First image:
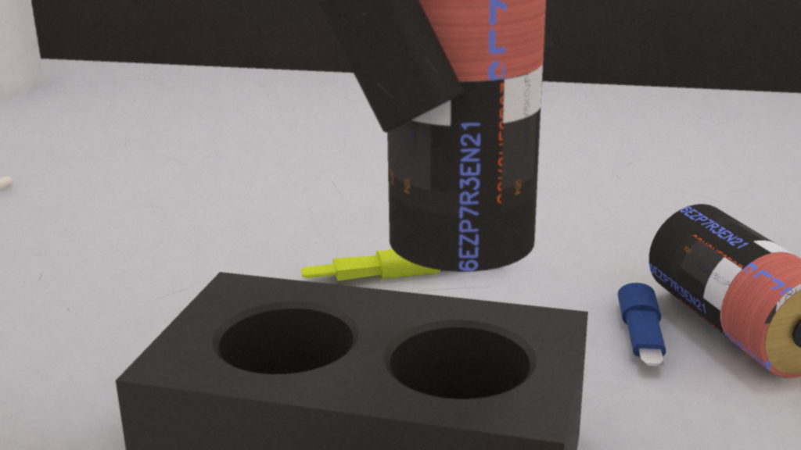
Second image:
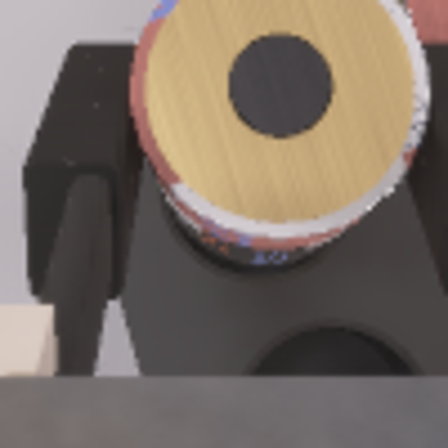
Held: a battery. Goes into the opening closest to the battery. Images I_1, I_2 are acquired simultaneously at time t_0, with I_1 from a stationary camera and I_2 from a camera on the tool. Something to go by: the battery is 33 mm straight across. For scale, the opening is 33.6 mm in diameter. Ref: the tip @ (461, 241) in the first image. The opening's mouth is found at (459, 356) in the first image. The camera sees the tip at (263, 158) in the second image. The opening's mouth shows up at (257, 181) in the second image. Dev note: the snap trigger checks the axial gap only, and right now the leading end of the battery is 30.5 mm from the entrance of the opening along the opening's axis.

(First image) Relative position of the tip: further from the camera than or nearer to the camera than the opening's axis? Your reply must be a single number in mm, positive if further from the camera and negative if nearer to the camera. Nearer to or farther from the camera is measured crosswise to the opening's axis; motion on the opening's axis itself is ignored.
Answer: 0.0

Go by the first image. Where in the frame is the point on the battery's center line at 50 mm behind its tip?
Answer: (464, 21)

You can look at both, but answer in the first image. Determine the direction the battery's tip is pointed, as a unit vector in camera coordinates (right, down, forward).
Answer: [0.01, 0.92, 0.40]

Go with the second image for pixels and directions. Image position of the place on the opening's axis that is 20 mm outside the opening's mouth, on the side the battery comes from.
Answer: (261, 167)

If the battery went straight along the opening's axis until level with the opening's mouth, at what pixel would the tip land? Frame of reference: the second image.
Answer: (257, 180)

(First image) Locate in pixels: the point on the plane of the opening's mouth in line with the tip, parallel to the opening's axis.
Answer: (460, 356)
